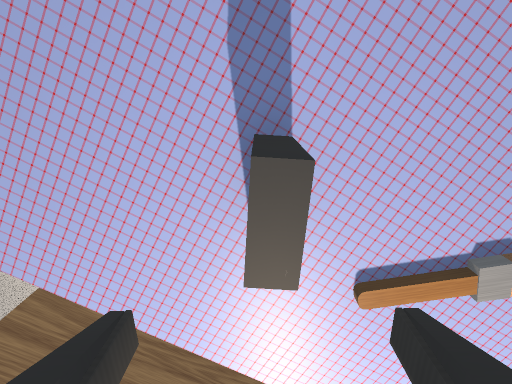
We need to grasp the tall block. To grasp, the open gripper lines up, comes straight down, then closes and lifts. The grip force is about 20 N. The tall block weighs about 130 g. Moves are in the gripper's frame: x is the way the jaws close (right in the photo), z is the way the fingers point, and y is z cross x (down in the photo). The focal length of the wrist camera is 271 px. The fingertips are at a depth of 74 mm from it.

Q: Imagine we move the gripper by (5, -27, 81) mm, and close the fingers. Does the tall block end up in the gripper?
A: Yes
